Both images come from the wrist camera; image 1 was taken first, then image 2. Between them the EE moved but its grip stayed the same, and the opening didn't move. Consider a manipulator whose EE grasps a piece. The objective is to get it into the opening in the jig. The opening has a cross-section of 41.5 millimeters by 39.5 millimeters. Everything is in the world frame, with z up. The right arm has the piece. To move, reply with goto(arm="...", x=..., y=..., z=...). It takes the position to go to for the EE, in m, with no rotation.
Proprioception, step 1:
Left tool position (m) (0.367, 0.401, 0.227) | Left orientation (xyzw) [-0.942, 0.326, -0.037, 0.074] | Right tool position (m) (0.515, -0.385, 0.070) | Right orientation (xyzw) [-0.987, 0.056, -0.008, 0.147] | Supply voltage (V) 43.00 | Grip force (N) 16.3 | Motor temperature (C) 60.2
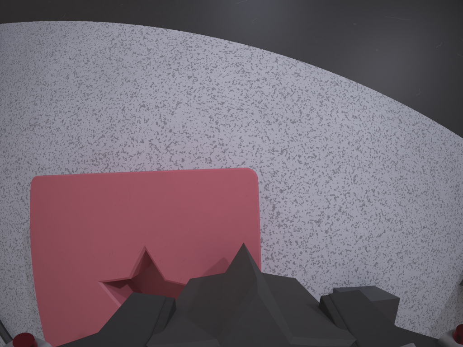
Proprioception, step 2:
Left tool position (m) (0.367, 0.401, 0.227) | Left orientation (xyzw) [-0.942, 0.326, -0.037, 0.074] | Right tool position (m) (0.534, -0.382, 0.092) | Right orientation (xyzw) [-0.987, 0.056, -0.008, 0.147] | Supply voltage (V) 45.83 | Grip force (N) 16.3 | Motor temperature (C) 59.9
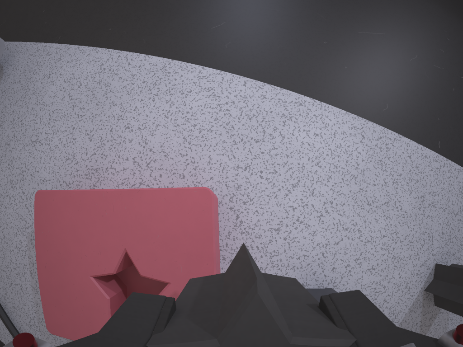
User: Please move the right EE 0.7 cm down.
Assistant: goto(arm="right", x=0.534, y=-0.382, z=0.085)
